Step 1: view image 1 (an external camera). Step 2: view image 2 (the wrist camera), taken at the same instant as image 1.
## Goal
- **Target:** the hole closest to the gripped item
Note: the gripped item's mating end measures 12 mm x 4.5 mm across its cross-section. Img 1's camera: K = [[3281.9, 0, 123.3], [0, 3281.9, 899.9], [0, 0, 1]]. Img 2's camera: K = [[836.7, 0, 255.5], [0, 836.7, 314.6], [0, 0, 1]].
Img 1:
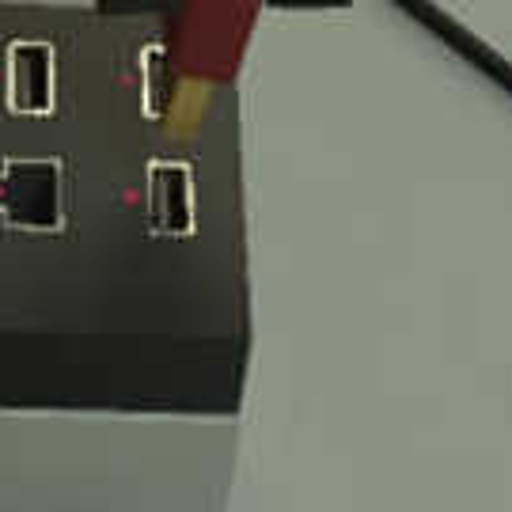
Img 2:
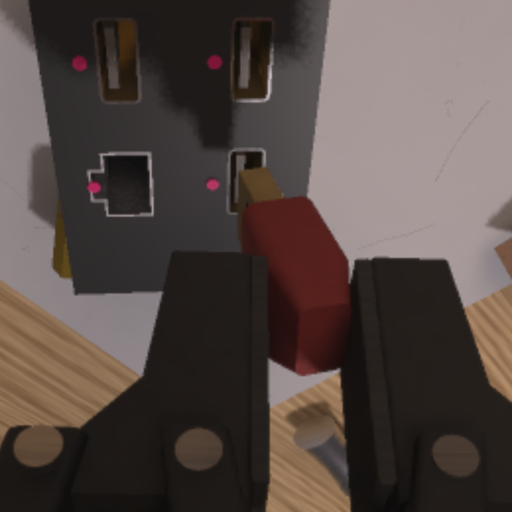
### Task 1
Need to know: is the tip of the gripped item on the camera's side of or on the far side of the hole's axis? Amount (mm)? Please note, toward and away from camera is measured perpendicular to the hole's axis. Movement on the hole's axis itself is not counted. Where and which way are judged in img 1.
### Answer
5.1 mm to the far side
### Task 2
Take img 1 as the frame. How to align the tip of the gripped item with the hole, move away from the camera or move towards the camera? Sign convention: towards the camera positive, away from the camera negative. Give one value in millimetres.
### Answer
5.1
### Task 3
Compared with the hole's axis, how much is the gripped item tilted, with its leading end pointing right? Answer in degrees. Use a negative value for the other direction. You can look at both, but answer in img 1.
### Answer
-9
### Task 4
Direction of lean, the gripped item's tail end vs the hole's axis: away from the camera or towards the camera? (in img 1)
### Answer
Away
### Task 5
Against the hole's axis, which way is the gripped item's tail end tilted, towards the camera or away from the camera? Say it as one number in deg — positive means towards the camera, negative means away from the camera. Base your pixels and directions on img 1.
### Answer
-8
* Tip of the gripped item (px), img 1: (173, 112)
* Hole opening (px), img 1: (169, 199)
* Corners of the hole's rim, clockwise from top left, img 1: (149, 164), (186, 165), (189, 234), (152, 232)
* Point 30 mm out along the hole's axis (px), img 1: (190, 41)
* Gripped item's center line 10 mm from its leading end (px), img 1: (192, 54)
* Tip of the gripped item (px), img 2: (251, 203)
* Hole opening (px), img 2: (245, 182)
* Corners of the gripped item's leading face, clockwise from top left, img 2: (237, 169), (267, 166), (264, 233), (236, 238)
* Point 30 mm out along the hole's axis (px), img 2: (265, 316)
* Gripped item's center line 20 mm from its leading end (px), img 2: (292, 282)
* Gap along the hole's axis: 11.6 mm
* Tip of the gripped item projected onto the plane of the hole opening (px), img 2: (244, 156)
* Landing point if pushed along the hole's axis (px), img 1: (166, 171)
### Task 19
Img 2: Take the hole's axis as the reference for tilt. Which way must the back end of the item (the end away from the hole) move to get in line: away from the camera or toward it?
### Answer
Away from the camera
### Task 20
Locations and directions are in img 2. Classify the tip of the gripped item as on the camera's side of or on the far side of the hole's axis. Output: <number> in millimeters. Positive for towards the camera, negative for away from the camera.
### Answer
5.2
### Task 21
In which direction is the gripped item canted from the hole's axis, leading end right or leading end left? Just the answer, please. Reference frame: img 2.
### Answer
Left
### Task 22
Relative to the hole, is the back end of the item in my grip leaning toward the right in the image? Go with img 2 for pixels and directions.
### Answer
Yes
